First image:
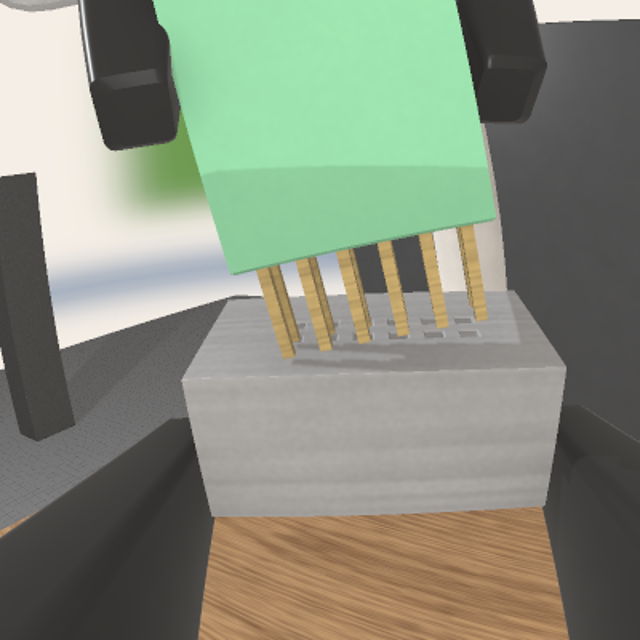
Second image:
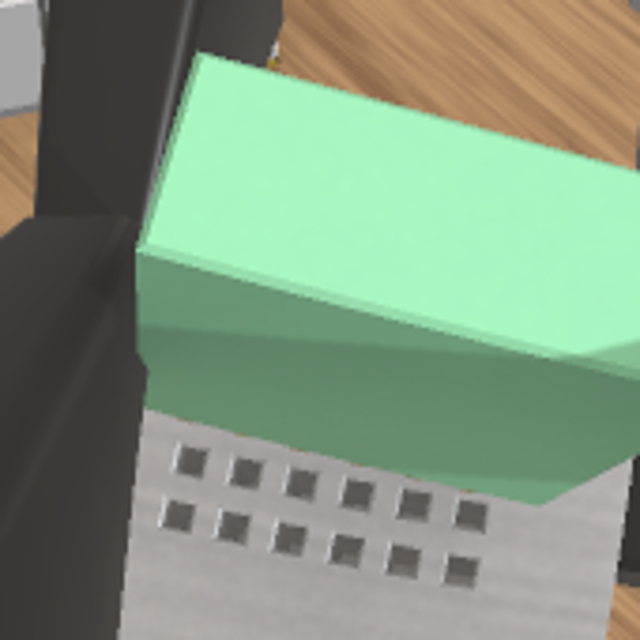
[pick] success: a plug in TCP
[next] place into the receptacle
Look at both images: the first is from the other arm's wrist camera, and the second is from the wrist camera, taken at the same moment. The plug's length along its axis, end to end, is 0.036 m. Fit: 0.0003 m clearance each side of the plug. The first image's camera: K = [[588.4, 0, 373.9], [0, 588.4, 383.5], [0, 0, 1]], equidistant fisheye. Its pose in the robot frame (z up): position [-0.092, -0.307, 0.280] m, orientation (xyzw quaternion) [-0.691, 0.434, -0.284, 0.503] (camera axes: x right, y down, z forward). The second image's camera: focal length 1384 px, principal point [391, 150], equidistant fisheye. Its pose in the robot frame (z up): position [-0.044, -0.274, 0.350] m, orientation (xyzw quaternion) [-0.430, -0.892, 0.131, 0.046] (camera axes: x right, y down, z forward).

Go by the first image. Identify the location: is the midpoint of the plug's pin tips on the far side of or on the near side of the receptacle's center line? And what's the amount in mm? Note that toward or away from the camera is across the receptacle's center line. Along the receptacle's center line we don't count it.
5.4 mm to the near side

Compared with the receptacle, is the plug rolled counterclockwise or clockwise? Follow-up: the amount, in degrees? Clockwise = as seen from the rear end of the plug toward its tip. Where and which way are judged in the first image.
1 degree clockwise

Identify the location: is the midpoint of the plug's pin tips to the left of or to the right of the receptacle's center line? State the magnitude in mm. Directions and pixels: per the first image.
0.3 mm right

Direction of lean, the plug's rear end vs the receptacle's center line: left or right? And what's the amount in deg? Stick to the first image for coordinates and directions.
11 degrees left

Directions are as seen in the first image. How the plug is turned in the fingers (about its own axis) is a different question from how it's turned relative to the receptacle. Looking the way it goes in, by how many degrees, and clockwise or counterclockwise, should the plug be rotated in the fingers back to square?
It should be rotated 13° counterclockwise back to square.

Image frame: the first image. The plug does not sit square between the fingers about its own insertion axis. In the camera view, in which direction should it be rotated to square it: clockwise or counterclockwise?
Counterclockwise

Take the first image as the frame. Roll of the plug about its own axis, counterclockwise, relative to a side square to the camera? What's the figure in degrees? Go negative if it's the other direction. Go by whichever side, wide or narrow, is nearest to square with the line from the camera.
-4

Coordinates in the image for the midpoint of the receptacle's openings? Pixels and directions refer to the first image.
[381, 328]

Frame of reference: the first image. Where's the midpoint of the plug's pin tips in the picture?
[384, 329]

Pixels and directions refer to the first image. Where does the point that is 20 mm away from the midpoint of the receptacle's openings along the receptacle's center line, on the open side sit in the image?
[375, 127]

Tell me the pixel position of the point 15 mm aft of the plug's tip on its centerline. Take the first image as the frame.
[346, 168]

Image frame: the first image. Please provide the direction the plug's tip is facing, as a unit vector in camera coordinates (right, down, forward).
[0.21, 0.86, 0.46]

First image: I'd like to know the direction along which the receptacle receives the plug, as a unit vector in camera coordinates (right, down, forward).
[0.03, 0.88, 0.47]

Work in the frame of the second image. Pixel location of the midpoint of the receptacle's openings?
[323, 516]

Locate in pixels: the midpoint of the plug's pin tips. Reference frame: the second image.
[335, 422]

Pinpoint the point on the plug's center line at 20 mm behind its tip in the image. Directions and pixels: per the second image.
[391, 338]

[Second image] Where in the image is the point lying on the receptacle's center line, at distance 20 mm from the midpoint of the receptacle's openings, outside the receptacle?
[296, 445]

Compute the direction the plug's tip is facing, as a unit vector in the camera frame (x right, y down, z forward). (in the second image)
[-0.17, 0.38, 0.91]

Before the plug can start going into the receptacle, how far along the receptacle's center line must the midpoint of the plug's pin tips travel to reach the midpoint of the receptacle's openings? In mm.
2.2 mm

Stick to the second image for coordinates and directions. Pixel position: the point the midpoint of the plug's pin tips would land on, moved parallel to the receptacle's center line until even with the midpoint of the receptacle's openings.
[337, 430]

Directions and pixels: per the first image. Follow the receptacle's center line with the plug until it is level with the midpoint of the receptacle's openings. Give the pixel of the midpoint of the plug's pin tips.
[384, 350]

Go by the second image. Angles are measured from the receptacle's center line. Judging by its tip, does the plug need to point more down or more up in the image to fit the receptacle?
down

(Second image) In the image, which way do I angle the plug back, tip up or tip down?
Tip down
